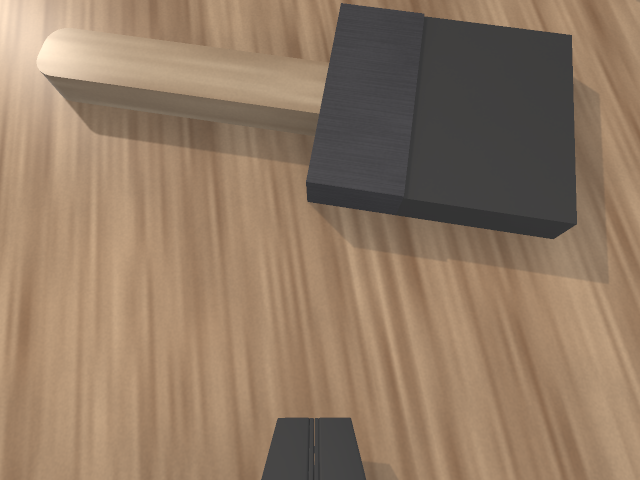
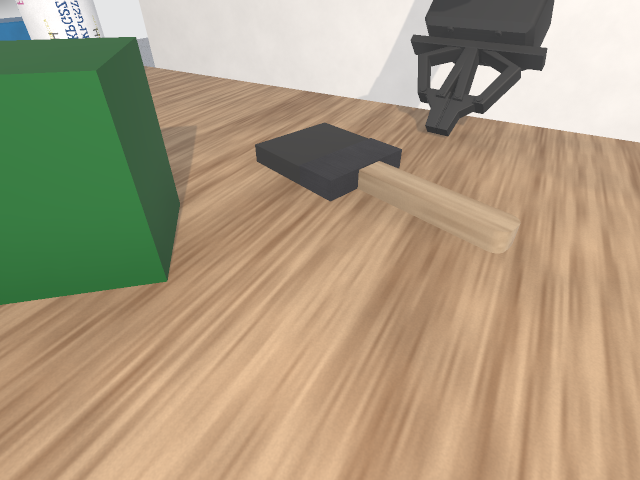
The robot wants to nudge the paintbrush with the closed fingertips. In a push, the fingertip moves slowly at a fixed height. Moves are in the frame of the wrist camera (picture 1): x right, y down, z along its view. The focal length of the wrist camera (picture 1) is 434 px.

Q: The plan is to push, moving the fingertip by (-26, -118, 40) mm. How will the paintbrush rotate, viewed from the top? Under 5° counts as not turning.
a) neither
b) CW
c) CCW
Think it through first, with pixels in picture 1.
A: The push goes from (314, 433) to (235, 16).
In picture 1, it goes mostly up.
The center of mass is at (357, 104).
The push's line passes left of the center of mass.
Pushing up, left of the center of mass, turns it clockwise.
Answer: b
